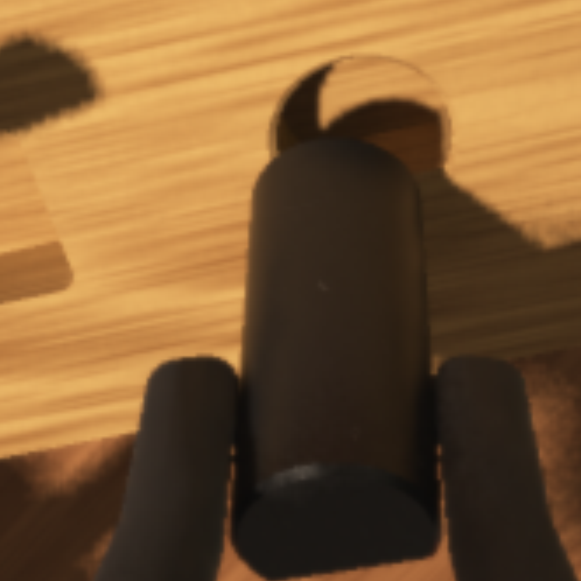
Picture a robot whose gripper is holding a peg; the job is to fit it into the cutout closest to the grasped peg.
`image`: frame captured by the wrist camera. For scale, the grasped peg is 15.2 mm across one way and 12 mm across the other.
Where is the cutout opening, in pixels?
(364, 142)
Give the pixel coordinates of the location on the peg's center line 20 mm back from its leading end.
(335, 360)
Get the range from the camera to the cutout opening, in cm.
13.0 cm
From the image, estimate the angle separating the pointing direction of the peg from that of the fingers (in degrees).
11°
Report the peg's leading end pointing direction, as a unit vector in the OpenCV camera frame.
[0.00, -0.68, 0.74]
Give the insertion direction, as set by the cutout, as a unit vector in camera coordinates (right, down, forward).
[-0.01, -0.56, 0.83]
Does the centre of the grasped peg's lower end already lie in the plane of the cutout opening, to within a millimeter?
yes
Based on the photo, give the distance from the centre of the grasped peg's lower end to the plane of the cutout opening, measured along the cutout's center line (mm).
1 mm
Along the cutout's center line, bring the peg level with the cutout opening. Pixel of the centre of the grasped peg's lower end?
(335, 196)
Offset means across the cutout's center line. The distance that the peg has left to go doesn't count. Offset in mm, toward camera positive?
-5 mm
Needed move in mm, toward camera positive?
5 mm
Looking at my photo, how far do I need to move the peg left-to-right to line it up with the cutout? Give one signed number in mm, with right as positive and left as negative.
+3 mm
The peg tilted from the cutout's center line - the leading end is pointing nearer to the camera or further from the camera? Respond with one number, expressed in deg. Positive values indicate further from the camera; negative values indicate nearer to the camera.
-8
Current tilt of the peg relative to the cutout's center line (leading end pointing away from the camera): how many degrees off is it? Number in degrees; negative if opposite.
-8
